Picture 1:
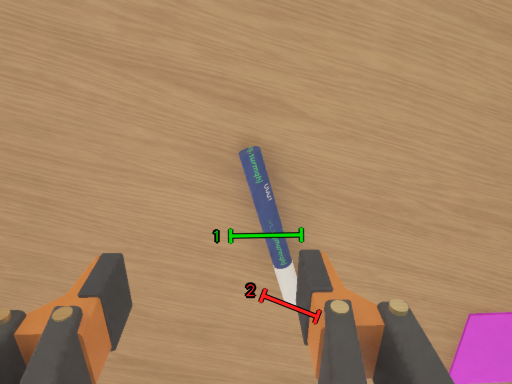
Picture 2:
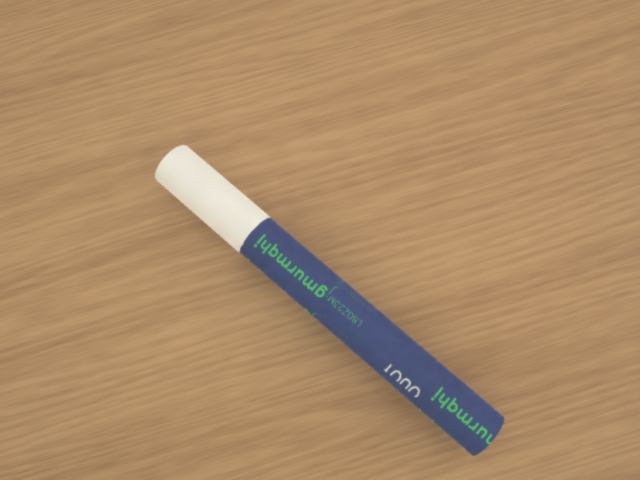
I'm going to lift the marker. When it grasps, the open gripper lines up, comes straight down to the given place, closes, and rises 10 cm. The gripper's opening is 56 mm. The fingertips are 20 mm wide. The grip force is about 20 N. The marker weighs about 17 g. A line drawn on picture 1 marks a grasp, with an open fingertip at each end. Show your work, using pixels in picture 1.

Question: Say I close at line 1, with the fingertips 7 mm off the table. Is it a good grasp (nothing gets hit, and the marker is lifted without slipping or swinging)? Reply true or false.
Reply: Open fingertips: (230, 236) and (301, 234)
Way in: clear.
The fingers overlap it by 9 mm from their tips.
Width at the pads: 20 mm
Once gripped, the pads press on it head-on.
Weight: about 17 g
Center of mass: (273, 233), 3 mm horizontally from the middle of where it's gripped
The pads can hold that.
Answer: true
